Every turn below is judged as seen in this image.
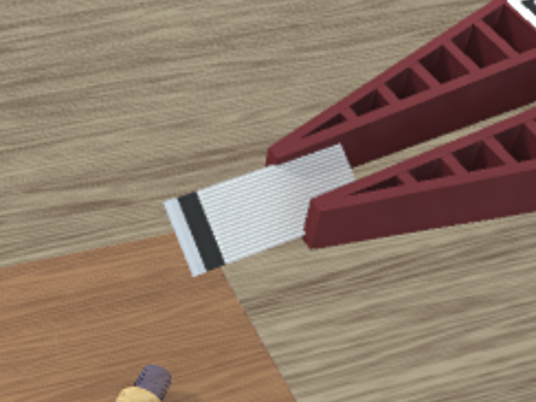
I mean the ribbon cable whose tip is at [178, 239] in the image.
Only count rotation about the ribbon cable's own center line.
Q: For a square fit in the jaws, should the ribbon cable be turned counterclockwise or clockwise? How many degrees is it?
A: Counterclockwise, 30 degrees
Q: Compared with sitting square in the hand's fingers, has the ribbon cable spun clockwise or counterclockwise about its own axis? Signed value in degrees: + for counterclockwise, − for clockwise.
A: -30
